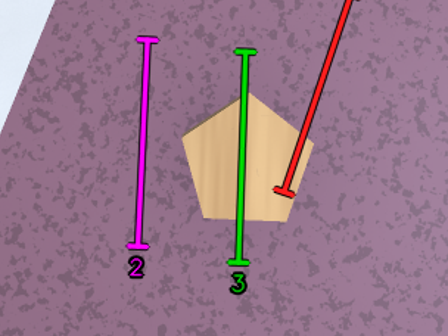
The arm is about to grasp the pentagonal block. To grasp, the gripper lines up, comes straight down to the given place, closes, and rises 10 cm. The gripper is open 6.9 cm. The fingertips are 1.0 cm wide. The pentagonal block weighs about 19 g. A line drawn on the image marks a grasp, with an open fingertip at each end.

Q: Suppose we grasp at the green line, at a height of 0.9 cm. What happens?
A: It's held firmly, and lifts cleanly.
